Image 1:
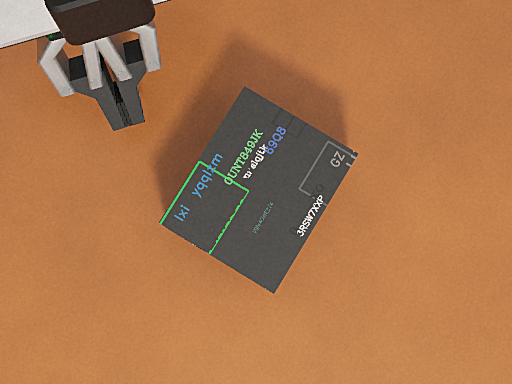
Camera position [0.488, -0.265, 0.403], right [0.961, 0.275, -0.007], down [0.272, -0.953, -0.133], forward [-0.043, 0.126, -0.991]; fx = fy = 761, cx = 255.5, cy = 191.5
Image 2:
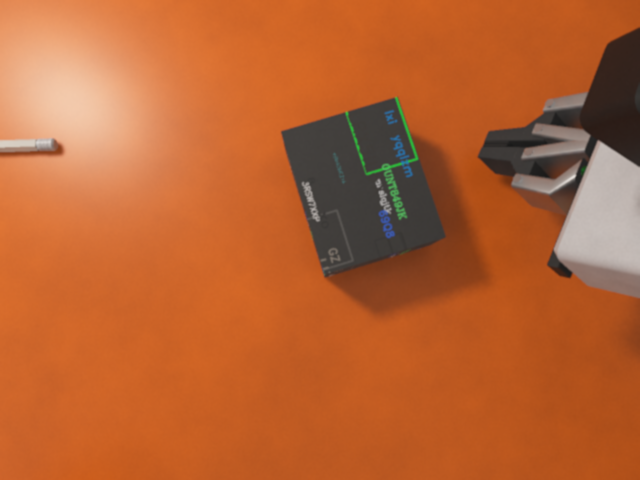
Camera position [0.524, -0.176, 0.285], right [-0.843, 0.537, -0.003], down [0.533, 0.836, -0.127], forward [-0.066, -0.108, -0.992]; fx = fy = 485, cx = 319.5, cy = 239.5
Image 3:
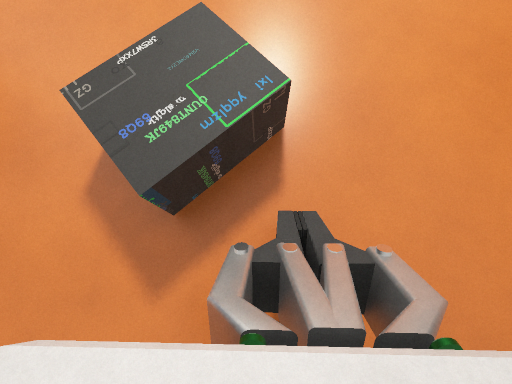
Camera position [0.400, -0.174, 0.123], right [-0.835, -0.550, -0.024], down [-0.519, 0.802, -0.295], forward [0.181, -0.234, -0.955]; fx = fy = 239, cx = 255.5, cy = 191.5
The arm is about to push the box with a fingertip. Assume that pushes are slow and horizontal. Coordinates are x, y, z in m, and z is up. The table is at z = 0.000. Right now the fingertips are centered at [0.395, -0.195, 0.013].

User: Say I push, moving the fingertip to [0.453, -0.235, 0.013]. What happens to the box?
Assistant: It slides, and turns counterclockwise by about 15° (seen from above).

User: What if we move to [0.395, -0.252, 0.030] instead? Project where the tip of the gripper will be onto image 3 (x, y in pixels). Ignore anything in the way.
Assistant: [367, 116]

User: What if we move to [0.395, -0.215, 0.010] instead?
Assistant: [315, 197]

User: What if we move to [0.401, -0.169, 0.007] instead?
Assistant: [254, 272]
